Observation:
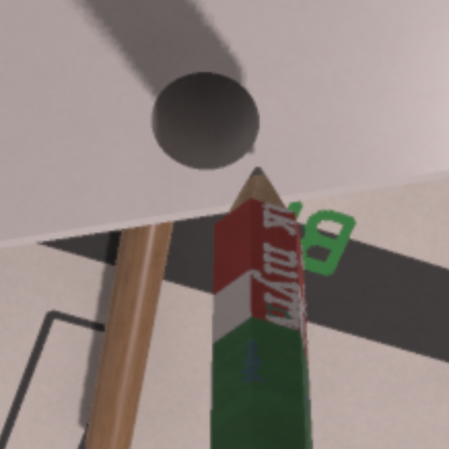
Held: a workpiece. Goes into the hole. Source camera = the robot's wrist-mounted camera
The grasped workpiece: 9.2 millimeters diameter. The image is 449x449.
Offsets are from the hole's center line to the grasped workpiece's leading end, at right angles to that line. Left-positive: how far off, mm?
-5.4 mm
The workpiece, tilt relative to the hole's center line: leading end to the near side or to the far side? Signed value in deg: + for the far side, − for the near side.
-2
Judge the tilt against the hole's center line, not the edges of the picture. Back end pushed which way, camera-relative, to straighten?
Toward the camera.
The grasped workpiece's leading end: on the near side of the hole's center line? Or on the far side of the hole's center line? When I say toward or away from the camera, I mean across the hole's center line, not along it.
Far side
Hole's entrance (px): x=205, y=121
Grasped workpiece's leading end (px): x=257, y=170
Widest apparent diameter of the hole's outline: 108 px
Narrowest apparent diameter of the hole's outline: 97 px
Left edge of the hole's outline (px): x=151, y=120
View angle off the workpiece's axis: 30 degrees
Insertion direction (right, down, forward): [-0.05, -0.56, 0.83]
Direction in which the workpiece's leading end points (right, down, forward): [-0.05, -0.59, 0.81]
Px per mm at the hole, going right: 9.7
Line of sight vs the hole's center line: 26 degrees
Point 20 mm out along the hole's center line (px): x=202, y=217
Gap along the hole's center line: 2.3 mm
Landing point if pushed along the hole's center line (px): x=257, y=160
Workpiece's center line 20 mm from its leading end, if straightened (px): x=259, y=269
